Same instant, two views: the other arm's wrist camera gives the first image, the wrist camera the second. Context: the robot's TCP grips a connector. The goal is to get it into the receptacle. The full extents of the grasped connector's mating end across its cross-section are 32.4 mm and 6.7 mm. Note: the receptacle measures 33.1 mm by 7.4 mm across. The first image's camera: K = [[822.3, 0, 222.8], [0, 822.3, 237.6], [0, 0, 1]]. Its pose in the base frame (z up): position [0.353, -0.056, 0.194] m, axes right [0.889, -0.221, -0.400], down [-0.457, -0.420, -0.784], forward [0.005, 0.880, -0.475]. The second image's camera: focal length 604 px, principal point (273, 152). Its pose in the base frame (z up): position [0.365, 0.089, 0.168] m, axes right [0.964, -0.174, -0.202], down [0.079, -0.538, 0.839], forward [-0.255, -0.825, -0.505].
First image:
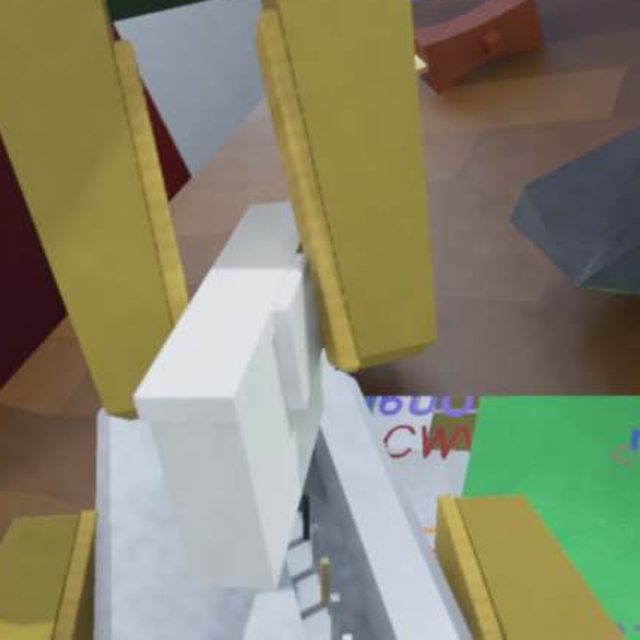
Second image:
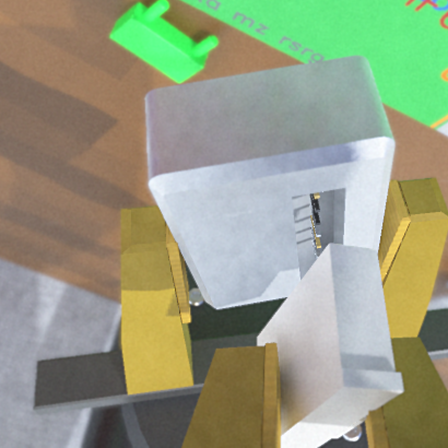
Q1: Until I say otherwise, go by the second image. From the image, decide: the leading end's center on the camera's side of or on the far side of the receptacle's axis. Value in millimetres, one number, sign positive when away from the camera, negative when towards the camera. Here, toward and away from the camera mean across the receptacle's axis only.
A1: -0.6

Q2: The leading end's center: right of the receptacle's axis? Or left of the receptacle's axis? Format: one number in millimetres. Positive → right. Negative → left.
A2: -3.2

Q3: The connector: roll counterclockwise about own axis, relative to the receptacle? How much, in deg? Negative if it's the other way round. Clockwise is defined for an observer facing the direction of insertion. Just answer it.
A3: -22

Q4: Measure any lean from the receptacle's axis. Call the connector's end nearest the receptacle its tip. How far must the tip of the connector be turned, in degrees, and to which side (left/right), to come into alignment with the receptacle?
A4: 6 degrees, left

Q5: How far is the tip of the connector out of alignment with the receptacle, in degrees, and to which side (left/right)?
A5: 6 degrees, right

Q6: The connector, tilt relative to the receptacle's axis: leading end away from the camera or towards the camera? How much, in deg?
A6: away, 5 degrees

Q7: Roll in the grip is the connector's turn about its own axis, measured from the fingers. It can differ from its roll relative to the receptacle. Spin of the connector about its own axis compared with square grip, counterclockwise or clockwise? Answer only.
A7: clockwise
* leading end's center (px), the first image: (278, 452)
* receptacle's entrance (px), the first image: (314, 516)
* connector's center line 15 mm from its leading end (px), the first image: (250, 313)
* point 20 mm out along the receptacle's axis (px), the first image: (311, 346)
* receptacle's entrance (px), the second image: (320, 244)
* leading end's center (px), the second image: (309, 297)
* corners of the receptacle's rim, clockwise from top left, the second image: (291, 196), (346, 187), (341, 280), (301, 287)
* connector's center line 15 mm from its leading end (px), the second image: (316, 401)
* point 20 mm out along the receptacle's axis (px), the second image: (348, 374)
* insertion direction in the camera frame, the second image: [-0.15, -0.82, 0.56]
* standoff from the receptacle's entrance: 8.3 mm
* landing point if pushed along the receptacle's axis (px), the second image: (299, 247)
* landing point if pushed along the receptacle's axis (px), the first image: (280, 517)

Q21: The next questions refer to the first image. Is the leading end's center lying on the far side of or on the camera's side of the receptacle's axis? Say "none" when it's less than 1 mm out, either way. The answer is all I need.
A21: none

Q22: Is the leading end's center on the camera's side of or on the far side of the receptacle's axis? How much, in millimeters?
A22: camera's side, 0.2 mm
